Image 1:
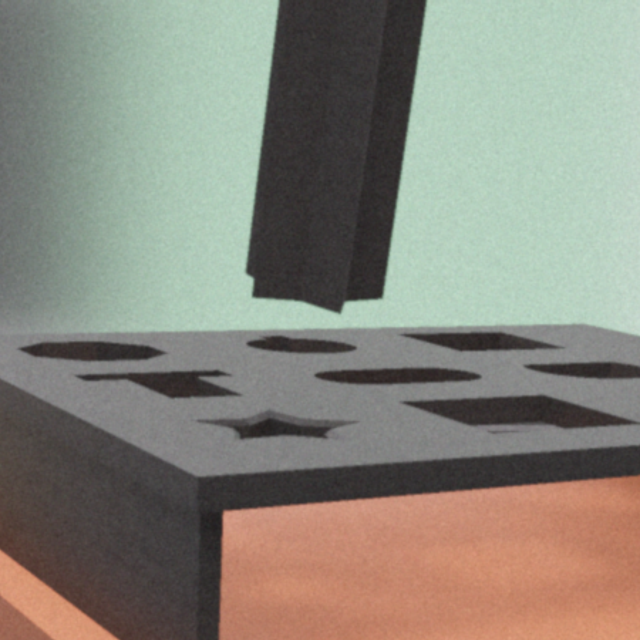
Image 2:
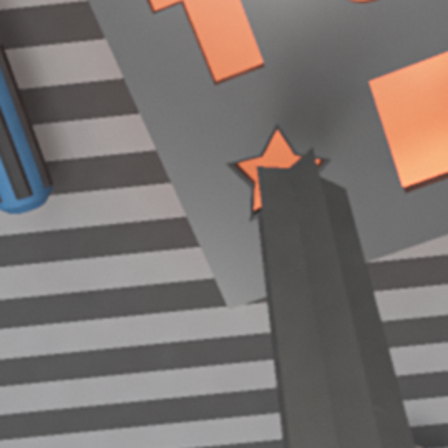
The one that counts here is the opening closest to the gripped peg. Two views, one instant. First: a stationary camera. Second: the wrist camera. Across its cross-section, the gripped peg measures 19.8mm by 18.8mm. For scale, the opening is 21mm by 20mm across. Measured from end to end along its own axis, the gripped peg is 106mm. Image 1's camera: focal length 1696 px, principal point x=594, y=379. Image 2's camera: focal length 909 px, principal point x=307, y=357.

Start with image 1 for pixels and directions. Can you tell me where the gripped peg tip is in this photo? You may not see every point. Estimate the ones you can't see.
x=309, y=291
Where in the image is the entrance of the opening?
x=280, y=425
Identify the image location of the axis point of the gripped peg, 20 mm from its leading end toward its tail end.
x=328, y=151
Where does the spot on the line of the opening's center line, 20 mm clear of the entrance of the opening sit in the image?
x=286, y=281
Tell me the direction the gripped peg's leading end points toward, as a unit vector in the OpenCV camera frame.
[-0.18, 0.94, 0.29]
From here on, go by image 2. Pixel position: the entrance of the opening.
x=279, y=178
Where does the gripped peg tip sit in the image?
x=297, y=190
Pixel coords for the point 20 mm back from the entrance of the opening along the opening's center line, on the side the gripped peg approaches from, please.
x=280, y=209
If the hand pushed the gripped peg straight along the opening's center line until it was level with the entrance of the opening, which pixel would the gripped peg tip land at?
x=295, y=163
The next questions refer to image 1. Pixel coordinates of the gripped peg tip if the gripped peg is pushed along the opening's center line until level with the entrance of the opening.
x=304, y=421
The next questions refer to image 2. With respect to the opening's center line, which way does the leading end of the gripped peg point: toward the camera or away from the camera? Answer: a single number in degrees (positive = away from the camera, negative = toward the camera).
-10
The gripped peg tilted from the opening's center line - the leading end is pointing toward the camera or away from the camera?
Toward
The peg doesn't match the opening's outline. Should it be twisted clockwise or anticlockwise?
anticlockwise
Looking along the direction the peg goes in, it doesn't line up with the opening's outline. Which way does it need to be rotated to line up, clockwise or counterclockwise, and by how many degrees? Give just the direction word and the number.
counterclockwise 20
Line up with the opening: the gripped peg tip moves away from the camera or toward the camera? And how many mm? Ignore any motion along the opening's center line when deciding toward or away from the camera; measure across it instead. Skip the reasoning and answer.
Away, 3 mm
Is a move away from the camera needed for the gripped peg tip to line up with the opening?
Yes
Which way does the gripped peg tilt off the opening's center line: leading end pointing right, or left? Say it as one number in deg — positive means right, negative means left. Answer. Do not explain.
-4
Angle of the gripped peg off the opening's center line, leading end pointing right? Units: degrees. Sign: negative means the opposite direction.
-4
